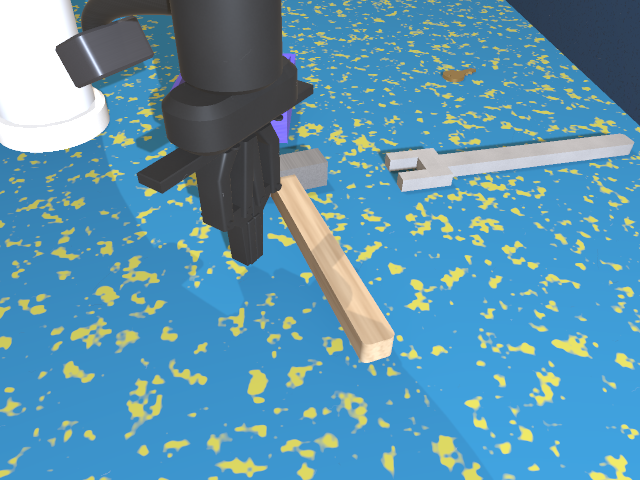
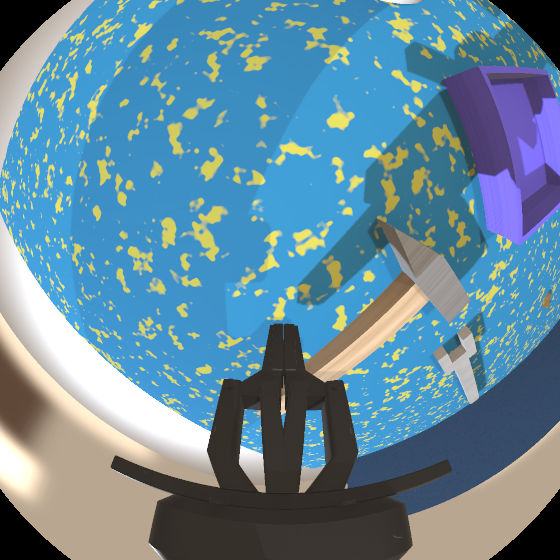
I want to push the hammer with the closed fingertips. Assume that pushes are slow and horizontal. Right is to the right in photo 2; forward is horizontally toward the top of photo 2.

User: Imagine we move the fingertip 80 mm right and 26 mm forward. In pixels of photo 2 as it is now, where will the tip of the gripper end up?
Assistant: (424, 292)

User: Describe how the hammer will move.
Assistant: It slides, and turns counterclockwise by about 35° (seen from above).
